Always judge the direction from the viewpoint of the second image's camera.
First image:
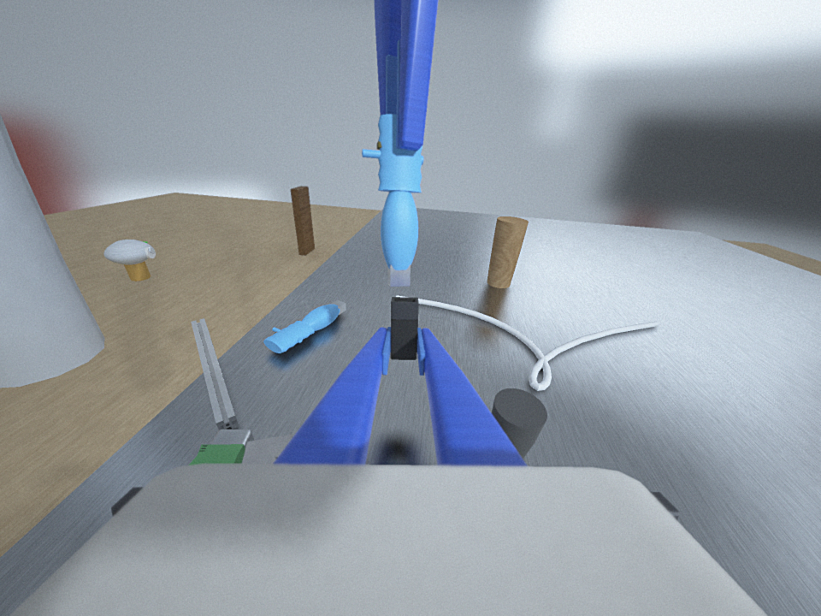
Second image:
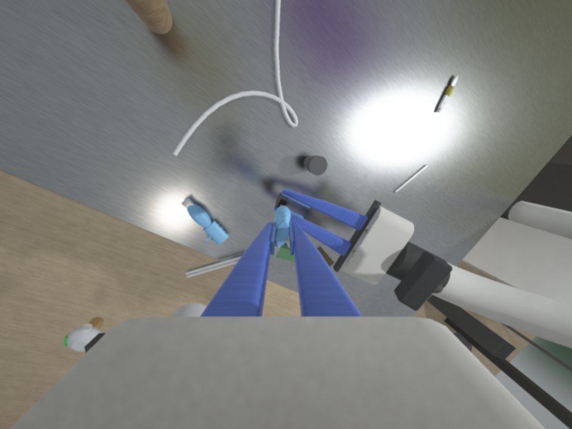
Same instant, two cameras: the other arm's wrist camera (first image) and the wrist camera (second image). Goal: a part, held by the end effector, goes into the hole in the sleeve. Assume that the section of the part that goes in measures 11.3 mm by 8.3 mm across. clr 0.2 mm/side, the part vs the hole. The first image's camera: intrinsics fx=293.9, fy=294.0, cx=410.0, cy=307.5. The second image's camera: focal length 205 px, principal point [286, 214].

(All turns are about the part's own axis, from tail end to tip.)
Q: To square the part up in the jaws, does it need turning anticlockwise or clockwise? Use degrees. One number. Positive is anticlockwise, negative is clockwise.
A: 11
